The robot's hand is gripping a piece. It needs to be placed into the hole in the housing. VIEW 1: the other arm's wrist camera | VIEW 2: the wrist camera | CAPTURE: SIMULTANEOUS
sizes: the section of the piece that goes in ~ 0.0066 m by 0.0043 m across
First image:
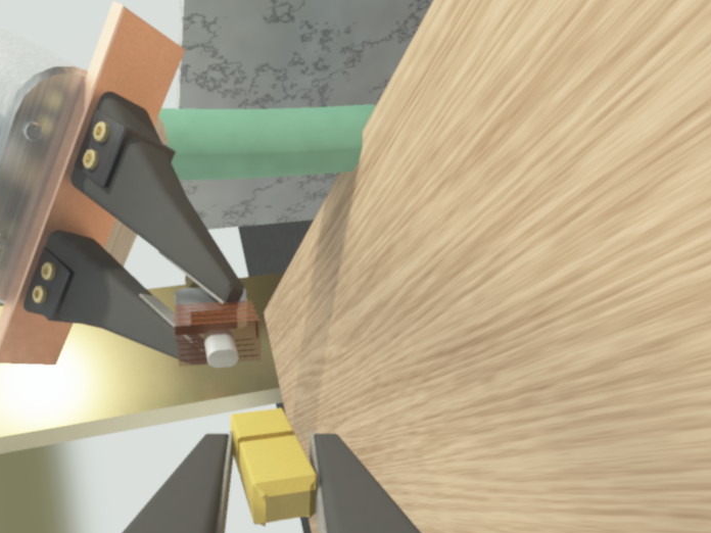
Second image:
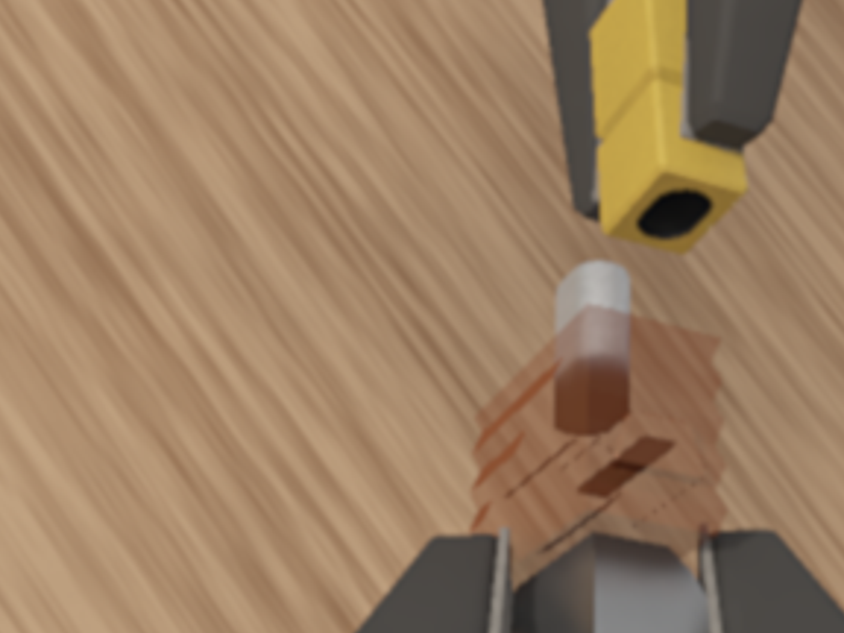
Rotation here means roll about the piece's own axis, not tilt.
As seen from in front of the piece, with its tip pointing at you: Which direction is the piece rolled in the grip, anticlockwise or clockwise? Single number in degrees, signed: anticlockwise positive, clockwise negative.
28
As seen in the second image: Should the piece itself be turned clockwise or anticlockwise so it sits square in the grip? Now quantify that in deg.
Anticlockwise, 28 degrees
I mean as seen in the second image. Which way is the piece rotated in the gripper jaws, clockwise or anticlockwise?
Clockwise
